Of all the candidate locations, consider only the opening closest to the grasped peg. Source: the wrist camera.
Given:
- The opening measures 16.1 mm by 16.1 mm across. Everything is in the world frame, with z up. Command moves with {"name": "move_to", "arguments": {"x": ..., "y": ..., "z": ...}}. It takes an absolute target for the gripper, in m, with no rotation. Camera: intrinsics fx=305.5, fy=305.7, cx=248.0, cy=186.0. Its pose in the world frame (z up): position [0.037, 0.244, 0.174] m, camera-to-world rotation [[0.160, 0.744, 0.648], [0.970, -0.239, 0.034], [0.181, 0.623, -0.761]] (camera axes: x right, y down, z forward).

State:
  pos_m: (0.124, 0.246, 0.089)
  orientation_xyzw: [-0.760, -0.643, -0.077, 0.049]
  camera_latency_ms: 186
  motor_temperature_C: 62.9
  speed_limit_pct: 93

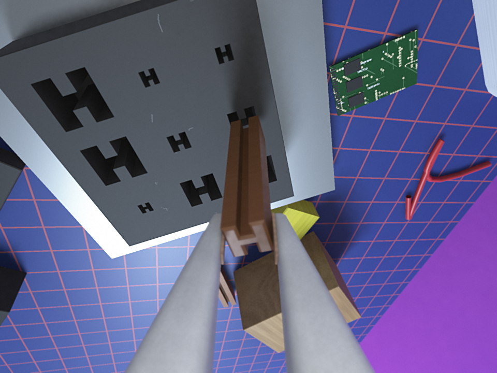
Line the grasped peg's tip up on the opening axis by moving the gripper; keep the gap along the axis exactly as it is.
{"name": "move_to", "arguments": {"x": 0.122, "y": 0.245, "z": 0.089}}
